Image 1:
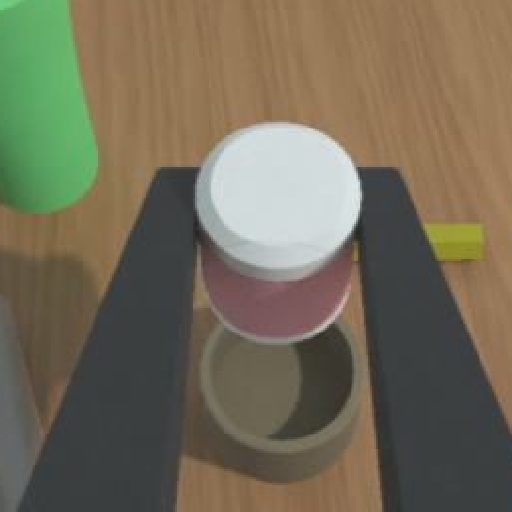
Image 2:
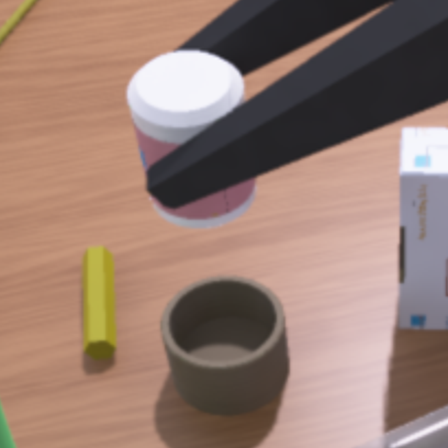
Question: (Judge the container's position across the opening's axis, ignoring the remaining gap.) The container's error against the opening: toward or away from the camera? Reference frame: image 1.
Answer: Toward
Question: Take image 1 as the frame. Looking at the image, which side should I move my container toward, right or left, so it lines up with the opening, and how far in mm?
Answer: Right, 1 mm
